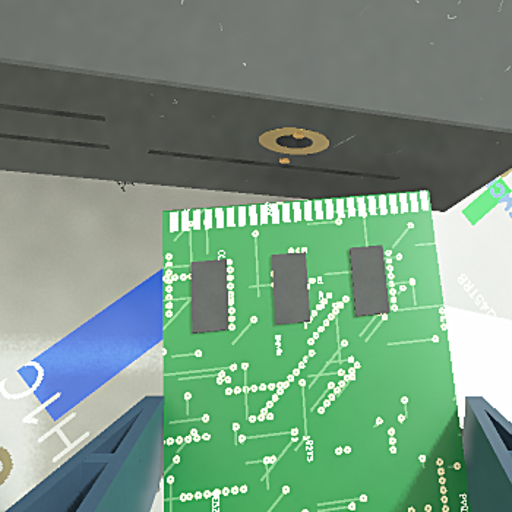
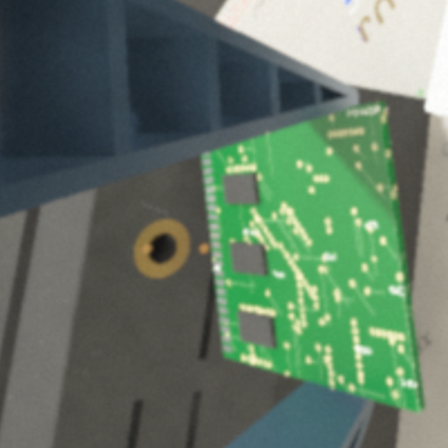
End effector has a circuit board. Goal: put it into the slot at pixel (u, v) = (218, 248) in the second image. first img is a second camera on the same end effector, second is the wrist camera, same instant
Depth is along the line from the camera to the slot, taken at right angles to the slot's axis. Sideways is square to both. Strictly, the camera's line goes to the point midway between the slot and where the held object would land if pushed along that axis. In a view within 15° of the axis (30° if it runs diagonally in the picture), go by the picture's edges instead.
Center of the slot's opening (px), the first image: (280, 165)
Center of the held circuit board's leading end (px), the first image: (299, 201)
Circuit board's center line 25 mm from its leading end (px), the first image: (309, 338)
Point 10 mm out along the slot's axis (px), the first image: (278, 214)
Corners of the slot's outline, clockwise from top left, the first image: (149, 149), (400, 177), (396, 180), (148, 153)
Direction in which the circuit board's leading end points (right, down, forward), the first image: [-0.11, -0.94, 0.31]
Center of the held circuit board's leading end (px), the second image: (214, 241)
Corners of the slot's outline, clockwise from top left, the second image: (230, 141), (238, 142), (206, 358), (198, 359)
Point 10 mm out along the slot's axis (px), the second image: (240, 255)
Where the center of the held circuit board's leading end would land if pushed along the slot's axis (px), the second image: (195, 235)
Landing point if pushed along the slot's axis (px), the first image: (301, 157)

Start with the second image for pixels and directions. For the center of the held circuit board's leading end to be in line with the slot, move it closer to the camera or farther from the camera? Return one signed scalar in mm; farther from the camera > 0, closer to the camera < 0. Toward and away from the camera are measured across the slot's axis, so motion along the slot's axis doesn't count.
+6.8

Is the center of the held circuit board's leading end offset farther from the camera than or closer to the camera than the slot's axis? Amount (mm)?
6.8 mm closer

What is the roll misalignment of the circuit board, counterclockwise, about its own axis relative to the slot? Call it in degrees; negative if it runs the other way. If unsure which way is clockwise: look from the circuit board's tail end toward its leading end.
+13

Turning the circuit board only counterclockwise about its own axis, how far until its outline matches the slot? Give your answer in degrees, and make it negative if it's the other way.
-13

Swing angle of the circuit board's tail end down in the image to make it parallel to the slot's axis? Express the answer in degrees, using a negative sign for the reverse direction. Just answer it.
+6

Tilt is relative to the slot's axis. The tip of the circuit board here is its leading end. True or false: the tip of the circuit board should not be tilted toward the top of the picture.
False

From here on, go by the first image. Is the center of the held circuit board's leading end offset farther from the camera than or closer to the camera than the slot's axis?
Closer

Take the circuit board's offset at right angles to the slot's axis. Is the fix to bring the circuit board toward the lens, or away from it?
Away from the lens, 5.7 mm.
